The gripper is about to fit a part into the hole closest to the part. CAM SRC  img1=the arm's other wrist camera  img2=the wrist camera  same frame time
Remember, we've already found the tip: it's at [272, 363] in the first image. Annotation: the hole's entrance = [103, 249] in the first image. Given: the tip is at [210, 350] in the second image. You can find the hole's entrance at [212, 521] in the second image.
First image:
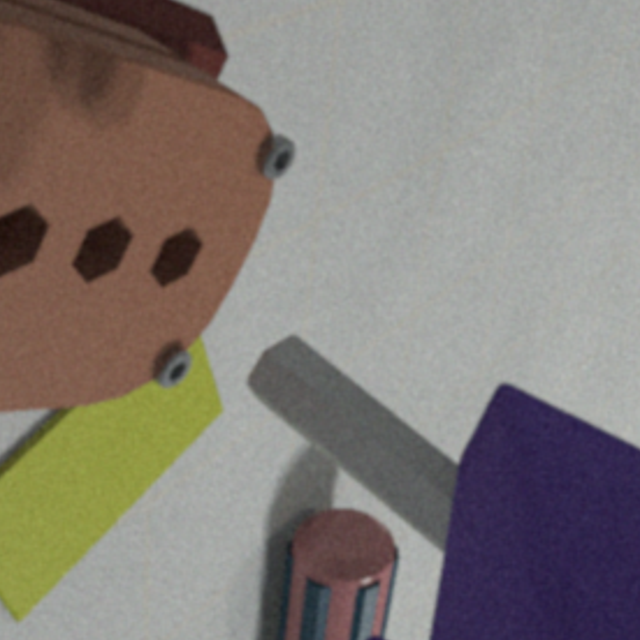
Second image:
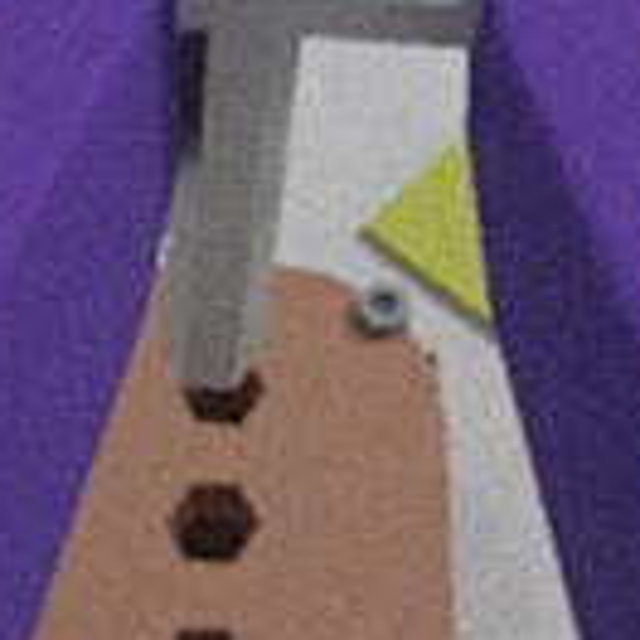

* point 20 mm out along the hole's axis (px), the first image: [248, 351]
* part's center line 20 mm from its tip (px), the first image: [424, 488]
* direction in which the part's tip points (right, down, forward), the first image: [-0.77, -0.59, 0.26]
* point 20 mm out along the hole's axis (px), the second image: [209, 381]
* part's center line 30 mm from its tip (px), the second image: [237, 79]
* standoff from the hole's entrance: 22.2 mm
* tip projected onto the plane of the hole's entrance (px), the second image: [214, 507]
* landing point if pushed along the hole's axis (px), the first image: [111, 250]
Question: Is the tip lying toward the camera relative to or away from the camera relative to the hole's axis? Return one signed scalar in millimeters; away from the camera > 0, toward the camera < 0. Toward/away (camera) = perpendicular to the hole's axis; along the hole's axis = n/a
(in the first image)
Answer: +1.1
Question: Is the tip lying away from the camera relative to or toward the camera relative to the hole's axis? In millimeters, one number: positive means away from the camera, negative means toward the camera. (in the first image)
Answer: +1.1
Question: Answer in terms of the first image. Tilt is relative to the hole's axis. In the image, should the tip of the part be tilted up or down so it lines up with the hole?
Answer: down
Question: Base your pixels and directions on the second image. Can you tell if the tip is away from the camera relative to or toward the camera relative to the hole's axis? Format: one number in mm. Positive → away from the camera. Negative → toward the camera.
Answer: +1.2
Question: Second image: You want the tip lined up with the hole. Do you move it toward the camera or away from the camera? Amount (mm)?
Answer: toward, 1.2 mm
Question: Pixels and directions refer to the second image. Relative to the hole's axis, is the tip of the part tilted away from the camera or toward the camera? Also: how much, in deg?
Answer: 0°
